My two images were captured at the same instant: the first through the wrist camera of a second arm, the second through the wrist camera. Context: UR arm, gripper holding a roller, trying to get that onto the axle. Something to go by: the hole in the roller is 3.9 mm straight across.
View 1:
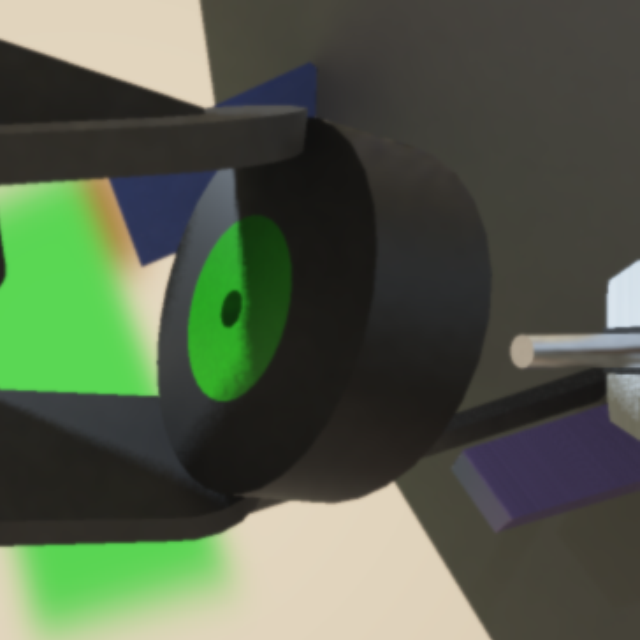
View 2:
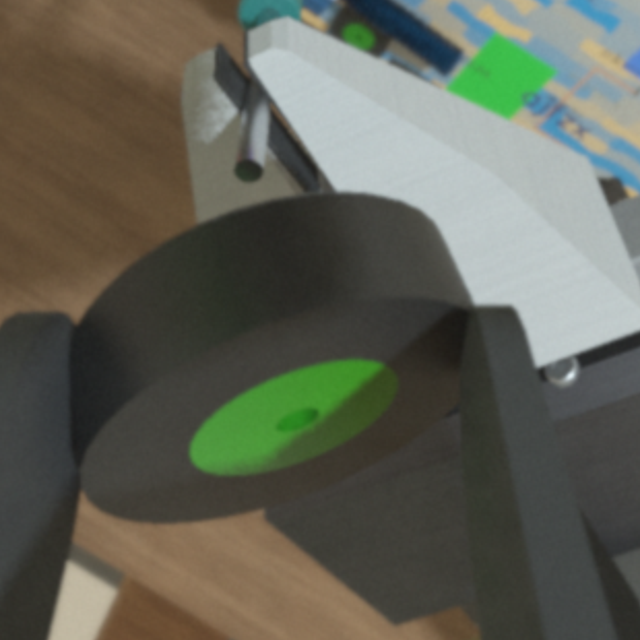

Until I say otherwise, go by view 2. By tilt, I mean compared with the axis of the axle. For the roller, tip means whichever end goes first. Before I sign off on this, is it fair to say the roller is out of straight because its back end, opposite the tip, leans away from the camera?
Yes

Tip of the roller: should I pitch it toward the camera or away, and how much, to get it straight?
Away, 13.5°

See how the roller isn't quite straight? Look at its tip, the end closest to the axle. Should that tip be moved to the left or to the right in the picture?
Right

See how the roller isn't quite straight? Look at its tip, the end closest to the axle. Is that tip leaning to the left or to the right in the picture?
Left

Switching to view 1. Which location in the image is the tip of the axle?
[521, 351]

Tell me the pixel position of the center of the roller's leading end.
[322, 325]

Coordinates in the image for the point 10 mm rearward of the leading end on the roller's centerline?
[237, 310]

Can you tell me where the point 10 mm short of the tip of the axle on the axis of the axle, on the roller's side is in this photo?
[416, 352]

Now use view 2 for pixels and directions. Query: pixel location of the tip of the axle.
[248, 171]

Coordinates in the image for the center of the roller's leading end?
[265, 308]

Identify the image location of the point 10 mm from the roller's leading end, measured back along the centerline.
[295, 412]

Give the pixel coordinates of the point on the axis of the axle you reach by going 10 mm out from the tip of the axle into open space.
[240, 232]

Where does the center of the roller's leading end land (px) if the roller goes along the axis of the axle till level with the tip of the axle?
[277, 172]

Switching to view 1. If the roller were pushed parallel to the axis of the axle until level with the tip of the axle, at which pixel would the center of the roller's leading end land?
[534, 322]
